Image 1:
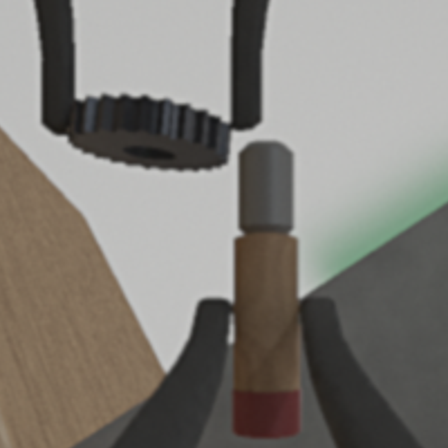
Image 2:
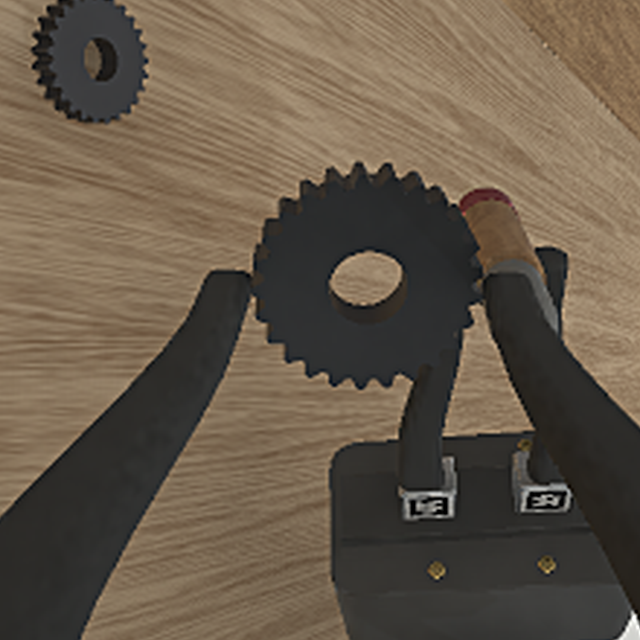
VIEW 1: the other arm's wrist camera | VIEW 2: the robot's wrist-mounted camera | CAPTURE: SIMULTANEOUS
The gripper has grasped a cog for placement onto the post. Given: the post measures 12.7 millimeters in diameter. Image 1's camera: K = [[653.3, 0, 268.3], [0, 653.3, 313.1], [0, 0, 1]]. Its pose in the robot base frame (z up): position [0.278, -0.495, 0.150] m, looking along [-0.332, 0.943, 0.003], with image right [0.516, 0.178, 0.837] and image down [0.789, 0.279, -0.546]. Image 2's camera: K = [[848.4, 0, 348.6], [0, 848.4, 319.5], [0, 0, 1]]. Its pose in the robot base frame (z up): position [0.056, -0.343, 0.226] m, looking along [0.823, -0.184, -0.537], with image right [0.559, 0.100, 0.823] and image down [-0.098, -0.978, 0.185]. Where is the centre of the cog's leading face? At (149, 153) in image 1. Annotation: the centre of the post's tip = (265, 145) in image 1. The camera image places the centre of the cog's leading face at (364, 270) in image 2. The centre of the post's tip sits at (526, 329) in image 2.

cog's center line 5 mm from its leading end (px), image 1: (151, 132)
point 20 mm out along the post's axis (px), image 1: (265, 54)
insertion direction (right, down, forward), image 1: [0.00, 1.00, -0.02]
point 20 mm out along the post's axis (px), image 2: (546, 385)
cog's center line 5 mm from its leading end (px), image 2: (367, 282)
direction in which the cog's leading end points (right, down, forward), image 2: [-0.07, -0.44, 0.90]
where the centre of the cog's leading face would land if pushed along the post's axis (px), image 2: (364, 266)
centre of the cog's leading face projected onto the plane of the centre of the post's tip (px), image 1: (149, 161)

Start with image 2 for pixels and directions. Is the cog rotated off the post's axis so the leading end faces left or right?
left

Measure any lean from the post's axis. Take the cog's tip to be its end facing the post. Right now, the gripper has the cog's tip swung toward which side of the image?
Left

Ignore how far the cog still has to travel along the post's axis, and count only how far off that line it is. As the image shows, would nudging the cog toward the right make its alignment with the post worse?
No

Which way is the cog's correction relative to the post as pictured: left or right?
Right

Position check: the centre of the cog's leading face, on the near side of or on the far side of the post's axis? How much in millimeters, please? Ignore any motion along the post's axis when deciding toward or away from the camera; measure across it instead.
18.3 mm to the near side
